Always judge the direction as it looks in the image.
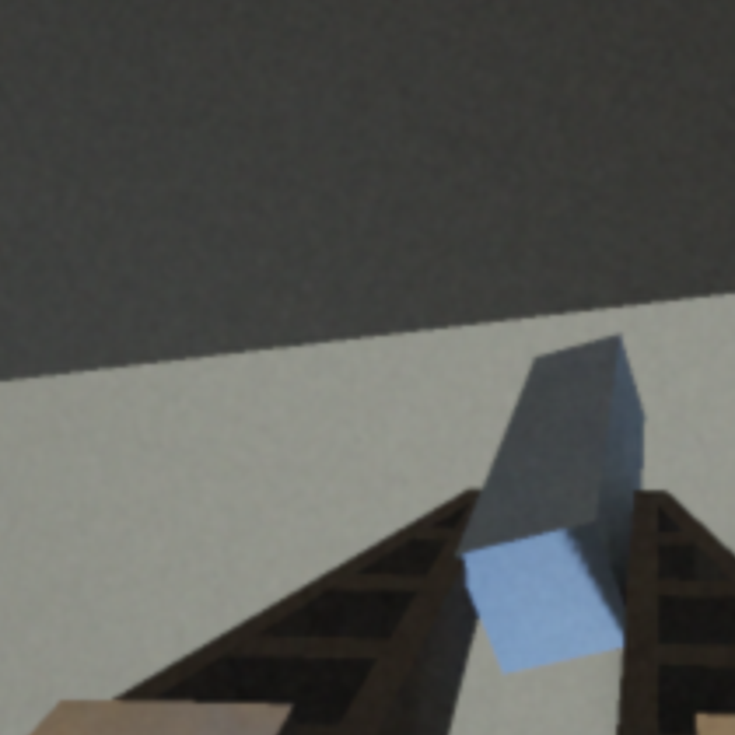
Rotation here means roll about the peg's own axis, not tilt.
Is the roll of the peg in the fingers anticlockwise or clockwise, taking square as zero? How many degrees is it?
anticlockwise, 16°
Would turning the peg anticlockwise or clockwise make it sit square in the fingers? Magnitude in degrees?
clockwise, 16°
